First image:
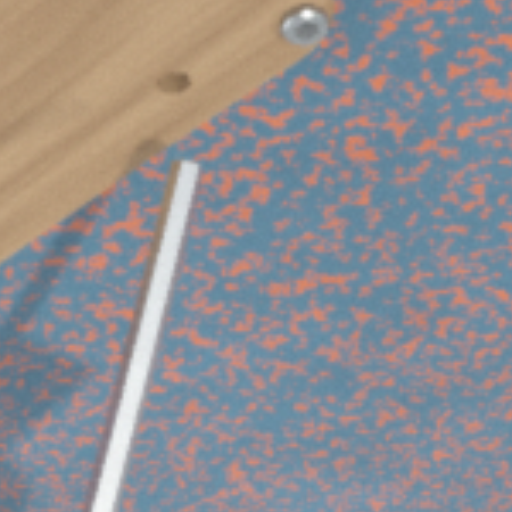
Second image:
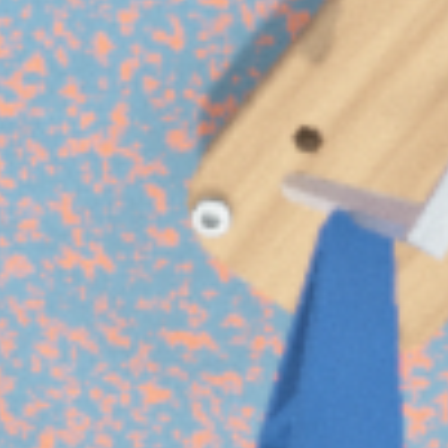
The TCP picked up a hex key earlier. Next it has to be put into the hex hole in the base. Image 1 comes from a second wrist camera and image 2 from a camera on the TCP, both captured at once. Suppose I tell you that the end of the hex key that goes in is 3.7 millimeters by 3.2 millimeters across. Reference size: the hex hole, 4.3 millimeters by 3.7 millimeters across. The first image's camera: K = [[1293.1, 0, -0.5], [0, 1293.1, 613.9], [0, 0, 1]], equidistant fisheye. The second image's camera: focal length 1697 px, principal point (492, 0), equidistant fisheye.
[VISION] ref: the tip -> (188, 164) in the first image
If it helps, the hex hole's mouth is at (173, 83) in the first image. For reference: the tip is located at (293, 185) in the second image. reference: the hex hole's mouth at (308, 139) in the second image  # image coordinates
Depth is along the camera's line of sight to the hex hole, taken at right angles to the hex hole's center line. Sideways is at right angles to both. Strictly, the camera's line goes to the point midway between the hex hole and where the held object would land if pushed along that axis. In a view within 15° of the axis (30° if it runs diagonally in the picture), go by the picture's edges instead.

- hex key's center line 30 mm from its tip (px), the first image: (122, 426)
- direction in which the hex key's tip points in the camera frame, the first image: [0.25, -0.97, -0.06]
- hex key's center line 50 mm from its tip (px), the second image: (371, 209)
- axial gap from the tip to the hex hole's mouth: 13 mm
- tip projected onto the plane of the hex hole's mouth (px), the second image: (308, 144)
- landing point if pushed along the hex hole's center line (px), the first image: (174, 79)

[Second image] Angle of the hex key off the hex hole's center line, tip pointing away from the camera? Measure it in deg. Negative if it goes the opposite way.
26

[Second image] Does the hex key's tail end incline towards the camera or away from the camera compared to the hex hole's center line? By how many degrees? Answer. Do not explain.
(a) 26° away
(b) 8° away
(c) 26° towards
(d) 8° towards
c

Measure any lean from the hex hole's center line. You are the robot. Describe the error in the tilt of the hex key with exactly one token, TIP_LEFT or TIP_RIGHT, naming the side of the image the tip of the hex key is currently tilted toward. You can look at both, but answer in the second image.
TIP_LEFT

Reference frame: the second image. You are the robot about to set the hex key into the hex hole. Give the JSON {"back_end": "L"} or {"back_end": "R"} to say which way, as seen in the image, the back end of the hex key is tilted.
{"back_end": "R"}

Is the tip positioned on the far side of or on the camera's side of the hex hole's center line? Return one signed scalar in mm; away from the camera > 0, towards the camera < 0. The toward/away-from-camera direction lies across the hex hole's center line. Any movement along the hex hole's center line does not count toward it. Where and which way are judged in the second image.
1

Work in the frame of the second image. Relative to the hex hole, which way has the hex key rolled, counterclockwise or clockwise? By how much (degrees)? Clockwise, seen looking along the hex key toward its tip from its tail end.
Can't tell exactly from this view: probably between 20° clockwise and 13° counterclockwise. I'd look again from closer, or from another side.
